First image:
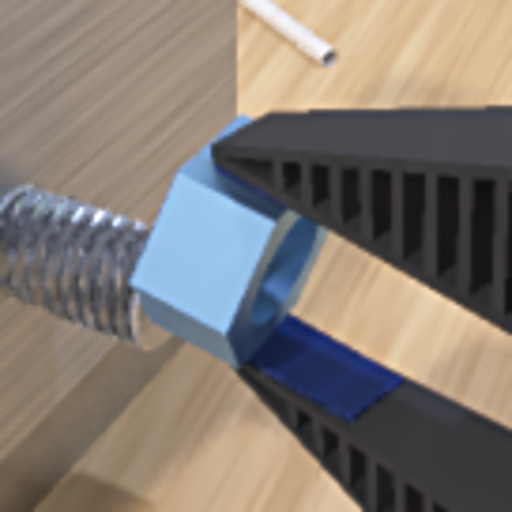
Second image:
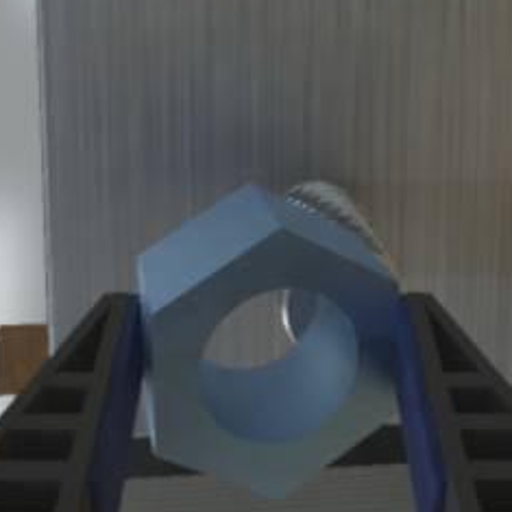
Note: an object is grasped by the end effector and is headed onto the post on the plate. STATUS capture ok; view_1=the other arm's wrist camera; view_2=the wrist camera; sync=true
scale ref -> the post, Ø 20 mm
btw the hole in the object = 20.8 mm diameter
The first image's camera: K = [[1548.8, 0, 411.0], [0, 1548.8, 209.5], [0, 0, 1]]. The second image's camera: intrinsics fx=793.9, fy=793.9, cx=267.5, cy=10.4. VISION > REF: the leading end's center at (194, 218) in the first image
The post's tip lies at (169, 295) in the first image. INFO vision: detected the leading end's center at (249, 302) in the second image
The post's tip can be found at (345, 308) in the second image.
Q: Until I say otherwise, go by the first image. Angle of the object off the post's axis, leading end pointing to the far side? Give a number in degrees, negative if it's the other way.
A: -7
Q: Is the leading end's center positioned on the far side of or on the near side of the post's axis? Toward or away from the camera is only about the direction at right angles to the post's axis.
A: Near side
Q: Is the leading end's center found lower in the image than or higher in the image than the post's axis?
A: Higher
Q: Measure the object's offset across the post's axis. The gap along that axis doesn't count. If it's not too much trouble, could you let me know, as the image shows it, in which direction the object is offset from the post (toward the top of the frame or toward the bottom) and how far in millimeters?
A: Toward the top of the frame, 13 mm
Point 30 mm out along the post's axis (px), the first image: (333, 355)
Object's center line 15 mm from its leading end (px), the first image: (275, 261)
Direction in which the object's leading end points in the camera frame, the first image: [-0.87, -0.44, 0.20]
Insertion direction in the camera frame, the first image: [-0.91, -0.30, 0.30]
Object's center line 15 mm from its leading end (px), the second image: (276, 358)
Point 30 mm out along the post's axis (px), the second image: (390, 436)
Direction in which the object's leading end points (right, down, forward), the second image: [-0.25, -0.13, 0.96]
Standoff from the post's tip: 3 mm
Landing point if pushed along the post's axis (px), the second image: (248, 292)
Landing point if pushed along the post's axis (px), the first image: (177, 212)
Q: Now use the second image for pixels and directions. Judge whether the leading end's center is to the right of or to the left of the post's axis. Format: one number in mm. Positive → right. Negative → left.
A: -14
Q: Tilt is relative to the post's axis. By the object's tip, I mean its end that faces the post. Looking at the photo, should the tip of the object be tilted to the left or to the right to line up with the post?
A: To the right.
